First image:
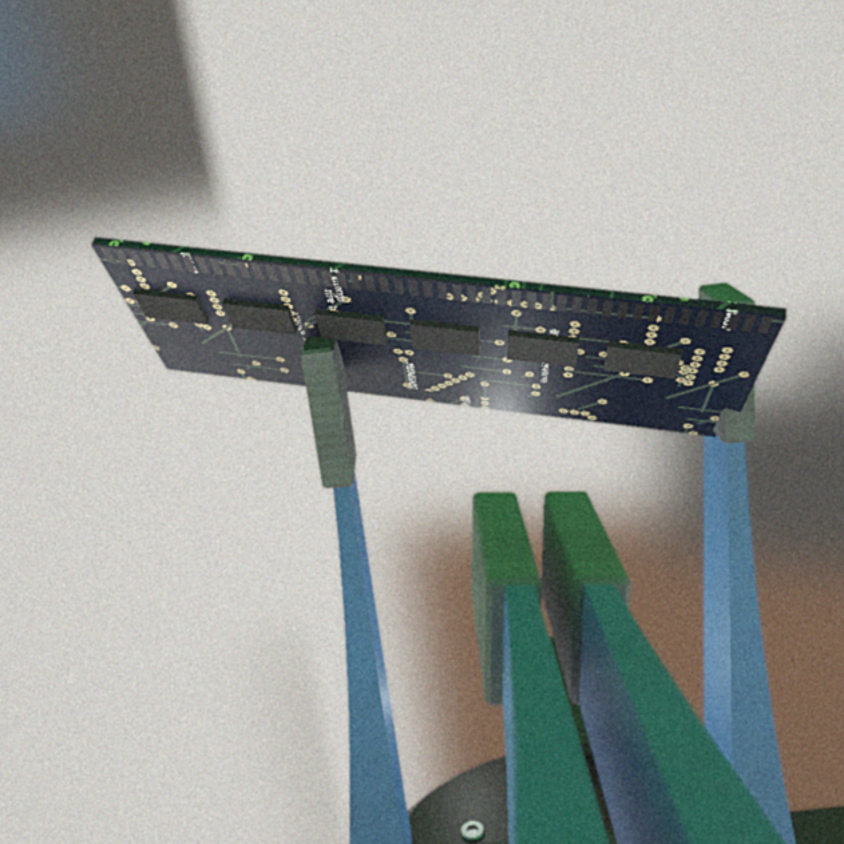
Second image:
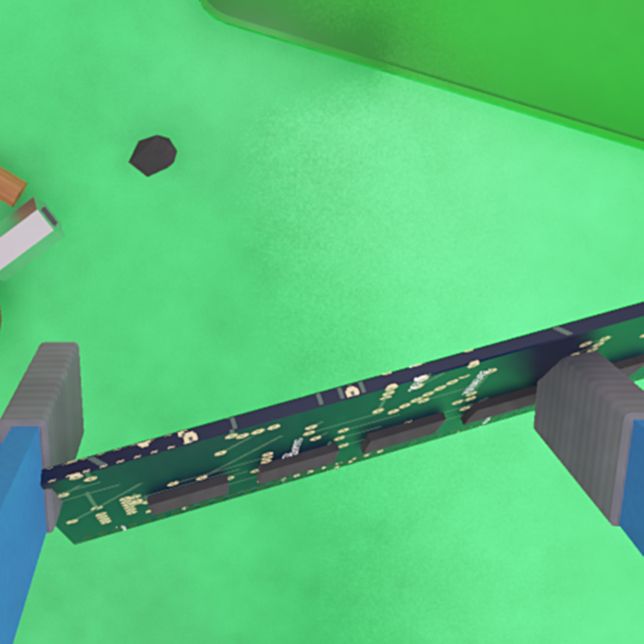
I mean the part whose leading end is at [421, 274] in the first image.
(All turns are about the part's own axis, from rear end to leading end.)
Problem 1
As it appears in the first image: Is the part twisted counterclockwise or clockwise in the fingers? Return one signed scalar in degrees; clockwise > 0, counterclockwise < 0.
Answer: 15

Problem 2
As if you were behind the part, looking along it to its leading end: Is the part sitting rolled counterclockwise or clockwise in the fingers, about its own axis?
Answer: Counterclockwise

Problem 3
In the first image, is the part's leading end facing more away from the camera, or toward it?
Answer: Toward
